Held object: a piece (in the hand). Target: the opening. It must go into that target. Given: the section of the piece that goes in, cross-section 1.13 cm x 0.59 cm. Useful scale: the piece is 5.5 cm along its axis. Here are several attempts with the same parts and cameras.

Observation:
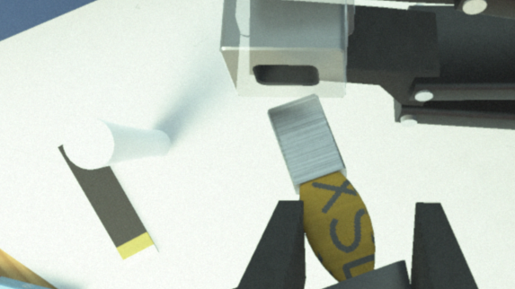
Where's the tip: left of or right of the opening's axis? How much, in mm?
right, 1.6 mm

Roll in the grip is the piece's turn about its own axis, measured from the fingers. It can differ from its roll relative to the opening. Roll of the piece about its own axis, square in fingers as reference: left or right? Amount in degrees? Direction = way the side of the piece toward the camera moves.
0°

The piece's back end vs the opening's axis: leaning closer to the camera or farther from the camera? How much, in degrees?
closer, 4°

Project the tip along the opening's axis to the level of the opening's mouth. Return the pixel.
(294, 79)

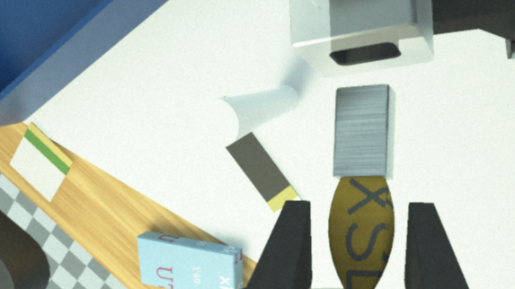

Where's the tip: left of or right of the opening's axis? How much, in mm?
left, 0.2 mm

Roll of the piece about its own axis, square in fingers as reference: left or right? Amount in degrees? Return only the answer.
left, 20°

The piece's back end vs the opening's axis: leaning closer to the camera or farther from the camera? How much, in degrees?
farther, 2°

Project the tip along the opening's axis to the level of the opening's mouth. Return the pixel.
(364, 54)

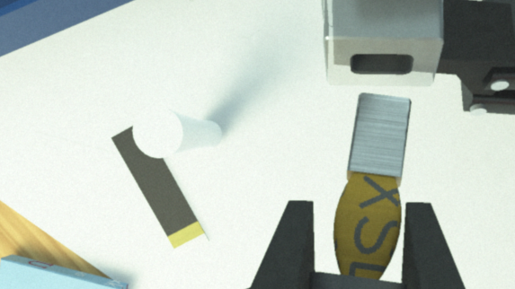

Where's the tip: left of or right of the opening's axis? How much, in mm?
right, 0.7 mm

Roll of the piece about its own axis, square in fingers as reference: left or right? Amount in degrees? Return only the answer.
0°

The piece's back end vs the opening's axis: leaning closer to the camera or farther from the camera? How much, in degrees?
closer, 2°

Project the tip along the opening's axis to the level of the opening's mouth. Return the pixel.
(385, 59)

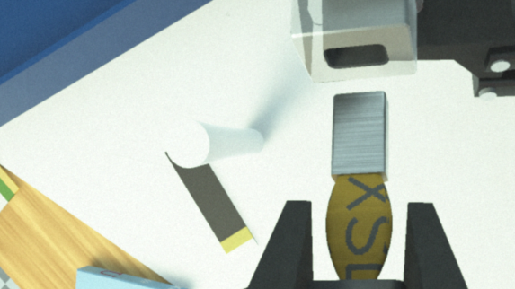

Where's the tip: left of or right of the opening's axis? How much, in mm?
right, 1.2 mm

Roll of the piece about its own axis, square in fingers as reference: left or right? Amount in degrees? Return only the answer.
left, 10°

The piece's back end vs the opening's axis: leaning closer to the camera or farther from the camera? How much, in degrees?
0°

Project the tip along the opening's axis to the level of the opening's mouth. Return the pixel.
(361, 54)

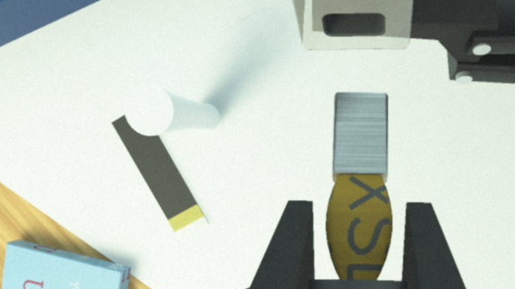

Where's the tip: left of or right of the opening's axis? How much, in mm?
right, 1.8 mm

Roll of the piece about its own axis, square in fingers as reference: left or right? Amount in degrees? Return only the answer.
0°

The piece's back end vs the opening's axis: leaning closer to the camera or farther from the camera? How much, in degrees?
0°

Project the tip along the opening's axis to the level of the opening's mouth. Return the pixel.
(362, 25)

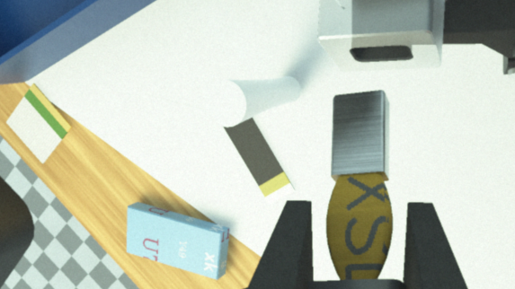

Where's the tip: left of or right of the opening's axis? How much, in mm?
left, 3.8 mm

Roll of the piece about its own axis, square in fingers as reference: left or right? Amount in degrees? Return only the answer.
left, 14°

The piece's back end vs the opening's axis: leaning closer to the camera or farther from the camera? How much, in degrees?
closer, 10°

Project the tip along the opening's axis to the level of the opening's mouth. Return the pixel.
(364, 40)

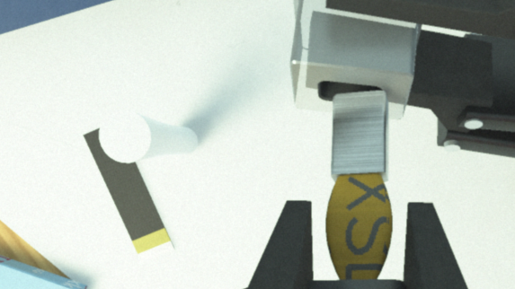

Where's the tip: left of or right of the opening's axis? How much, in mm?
right, 2.5 mm

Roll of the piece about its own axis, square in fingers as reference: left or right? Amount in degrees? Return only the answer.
left, 10°

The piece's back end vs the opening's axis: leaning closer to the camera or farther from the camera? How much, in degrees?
farther, 1°

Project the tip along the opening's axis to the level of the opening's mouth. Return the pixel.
(361, 93)

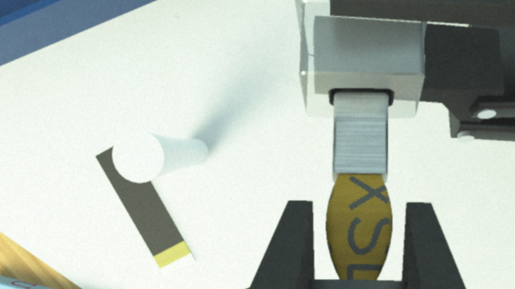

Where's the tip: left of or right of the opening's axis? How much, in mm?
0.0 mm

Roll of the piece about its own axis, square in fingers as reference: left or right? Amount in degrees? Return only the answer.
0°

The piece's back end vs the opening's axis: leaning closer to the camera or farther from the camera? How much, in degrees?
0°

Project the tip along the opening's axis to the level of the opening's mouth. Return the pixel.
(361, 97)
